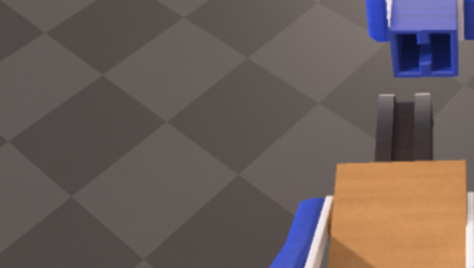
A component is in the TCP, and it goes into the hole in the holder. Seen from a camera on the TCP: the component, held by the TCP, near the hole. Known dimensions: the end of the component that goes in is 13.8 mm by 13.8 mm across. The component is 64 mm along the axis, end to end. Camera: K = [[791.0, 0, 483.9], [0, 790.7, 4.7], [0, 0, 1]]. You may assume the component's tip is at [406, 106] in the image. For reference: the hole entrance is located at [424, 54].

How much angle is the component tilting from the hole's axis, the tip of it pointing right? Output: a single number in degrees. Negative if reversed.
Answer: -1.4
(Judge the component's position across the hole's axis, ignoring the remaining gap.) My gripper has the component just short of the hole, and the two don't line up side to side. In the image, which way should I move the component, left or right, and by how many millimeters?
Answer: Right, 4.2 mm
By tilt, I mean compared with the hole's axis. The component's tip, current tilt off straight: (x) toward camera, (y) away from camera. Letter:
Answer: x
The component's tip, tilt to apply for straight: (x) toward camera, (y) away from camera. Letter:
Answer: y
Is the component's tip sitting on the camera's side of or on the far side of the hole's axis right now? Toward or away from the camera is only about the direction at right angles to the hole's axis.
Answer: camera's side
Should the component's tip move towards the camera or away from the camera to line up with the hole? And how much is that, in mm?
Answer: away, 2.2 mm
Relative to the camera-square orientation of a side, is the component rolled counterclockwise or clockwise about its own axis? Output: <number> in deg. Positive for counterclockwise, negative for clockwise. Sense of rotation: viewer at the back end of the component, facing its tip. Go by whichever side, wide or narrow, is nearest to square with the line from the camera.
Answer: 5.9
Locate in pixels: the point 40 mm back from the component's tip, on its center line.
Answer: [401, 251]
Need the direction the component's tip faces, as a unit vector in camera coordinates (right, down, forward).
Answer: [-0.03, -0.80, 0.60]
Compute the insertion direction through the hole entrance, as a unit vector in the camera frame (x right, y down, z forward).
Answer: [-0.02, -0.65, 0.76]
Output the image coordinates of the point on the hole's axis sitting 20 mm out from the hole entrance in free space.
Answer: [422, 104]
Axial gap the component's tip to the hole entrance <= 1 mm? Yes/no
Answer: no
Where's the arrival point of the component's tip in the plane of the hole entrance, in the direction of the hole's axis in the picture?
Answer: [410, 48]
